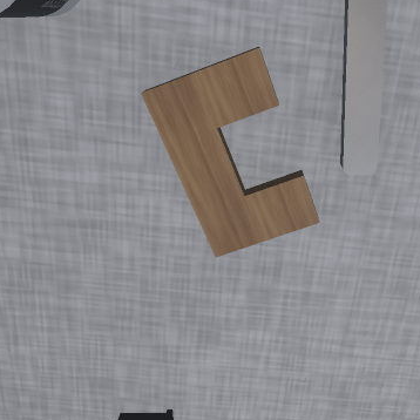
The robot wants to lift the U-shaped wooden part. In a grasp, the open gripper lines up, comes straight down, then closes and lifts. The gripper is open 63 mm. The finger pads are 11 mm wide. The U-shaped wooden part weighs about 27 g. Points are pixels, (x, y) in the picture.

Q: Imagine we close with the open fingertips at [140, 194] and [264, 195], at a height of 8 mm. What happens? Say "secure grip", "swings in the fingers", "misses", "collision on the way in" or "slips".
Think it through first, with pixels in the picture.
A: Way in: a finger hits the U-shaped wooden part at [264, 189].
Answer: collision on the way in
